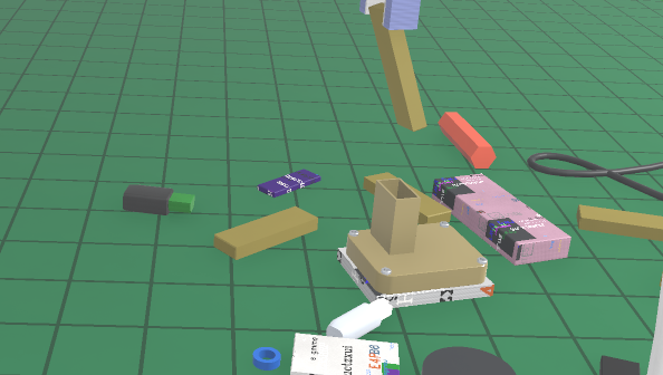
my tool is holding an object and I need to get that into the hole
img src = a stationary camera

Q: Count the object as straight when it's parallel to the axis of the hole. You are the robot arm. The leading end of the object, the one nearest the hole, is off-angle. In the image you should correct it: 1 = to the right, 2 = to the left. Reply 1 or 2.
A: 2

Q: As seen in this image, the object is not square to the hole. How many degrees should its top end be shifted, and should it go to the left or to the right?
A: 20 degrees, to the right

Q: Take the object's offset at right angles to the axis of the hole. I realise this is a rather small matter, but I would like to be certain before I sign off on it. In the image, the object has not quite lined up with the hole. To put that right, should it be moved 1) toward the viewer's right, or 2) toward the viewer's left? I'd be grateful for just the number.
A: 2
